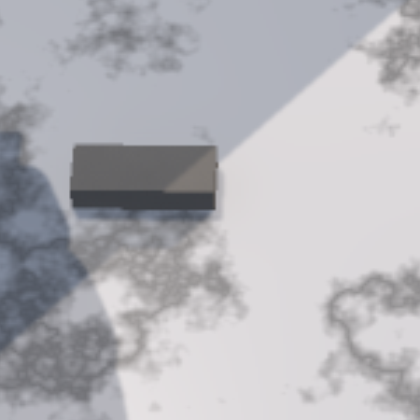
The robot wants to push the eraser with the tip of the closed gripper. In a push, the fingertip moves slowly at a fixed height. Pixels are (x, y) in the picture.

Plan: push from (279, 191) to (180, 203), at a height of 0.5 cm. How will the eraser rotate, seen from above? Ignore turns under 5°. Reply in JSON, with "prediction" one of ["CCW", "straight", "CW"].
{"prediction": "CW"}
